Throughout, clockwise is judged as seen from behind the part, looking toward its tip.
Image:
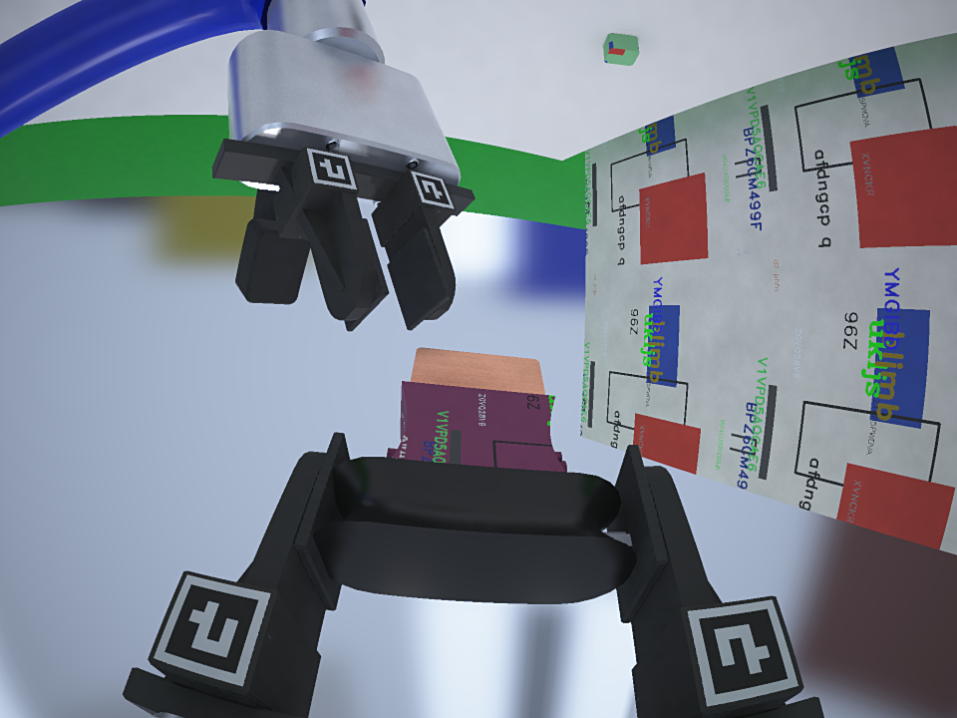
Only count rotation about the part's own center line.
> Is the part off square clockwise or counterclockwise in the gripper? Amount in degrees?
clockwise, 5.7°
